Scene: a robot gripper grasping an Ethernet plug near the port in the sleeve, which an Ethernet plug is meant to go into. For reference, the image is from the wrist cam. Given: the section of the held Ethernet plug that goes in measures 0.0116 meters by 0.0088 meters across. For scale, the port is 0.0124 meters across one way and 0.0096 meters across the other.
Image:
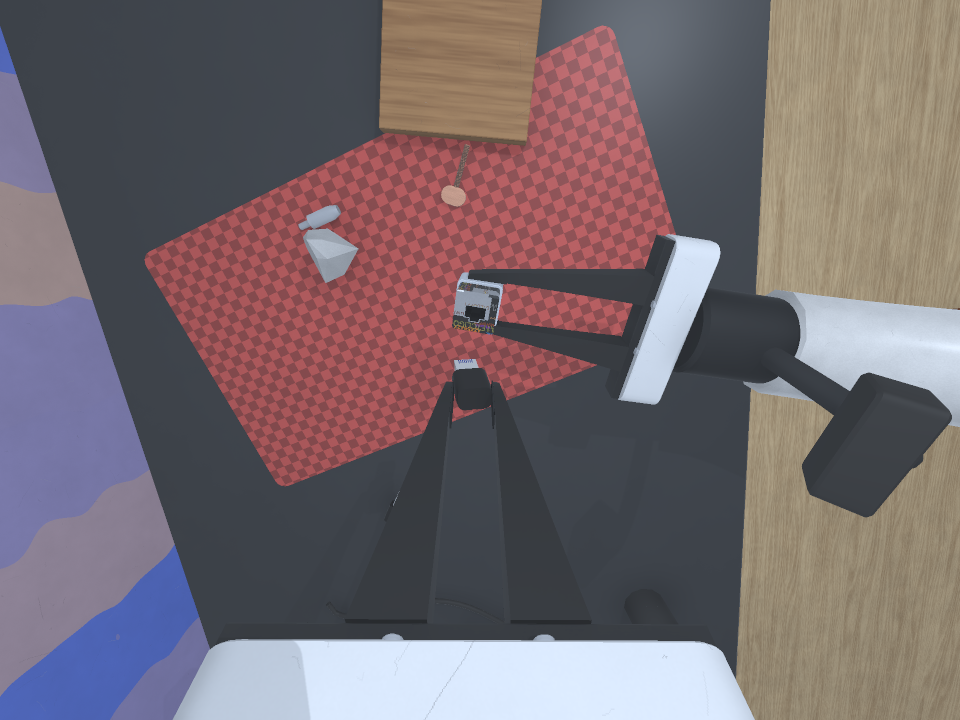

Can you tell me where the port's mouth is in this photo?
(475,312)

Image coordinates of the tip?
(464,364)

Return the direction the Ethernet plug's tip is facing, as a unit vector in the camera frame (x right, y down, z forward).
[-0.18, -0.47, 0.86]

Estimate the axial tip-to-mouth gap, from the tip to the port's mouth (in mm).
38.4 mm

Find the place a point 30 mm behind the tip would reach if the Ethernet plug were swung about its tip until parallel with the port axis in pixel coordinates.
(457,393)

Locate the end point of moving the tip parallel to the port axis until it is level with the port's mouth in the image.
(471,336)

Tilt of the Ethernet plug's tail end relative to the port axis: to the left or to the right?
right

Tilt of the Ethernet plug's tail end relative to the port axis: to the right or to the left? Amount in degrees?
right, 15 degrees

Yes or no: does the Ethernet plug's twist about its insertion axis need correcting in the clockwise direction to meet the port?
Yes

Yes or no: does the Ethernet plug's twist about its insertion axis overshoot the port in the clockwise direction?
No

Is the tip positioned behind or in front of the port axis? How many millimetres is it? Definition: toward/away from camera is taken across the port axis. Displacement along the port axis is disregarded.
behind, 16.1 mm

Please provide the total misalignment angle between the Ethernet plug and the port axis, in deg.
15 degrees

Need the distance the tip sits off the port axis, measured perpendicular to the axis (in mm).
16.1 mm
